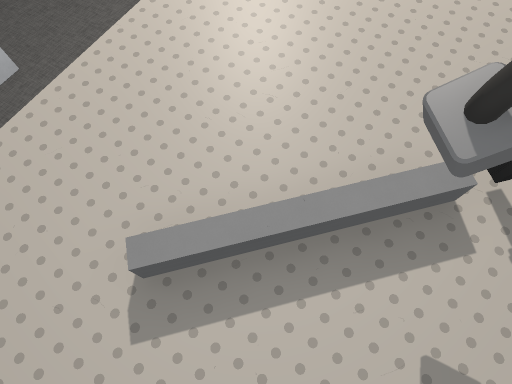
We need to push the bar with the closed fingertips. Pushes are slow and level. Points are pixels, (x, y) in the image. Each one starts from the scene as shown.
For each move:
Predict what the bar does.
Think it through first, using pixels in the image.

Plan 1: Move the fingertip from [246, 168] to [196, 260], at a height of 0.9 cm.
Center of mass: [304, 217]
Looking along the push, its line passes 5.2 cm right of the center of mass.
Pushing on the right turns it counterclockwise.
Answer: It slides, and turns counterclockwise by about 10° (seen from above).

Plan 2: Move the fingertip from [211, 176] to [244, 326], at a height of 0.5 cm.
Center of mass: [304, 217]
Looking along the push, its line passes 5.4 cm right of the center of mass.
Pushing on the right turns it counterclockwise.
Answer: It slides, and turns counterclockwise by about 35° (seen from above).
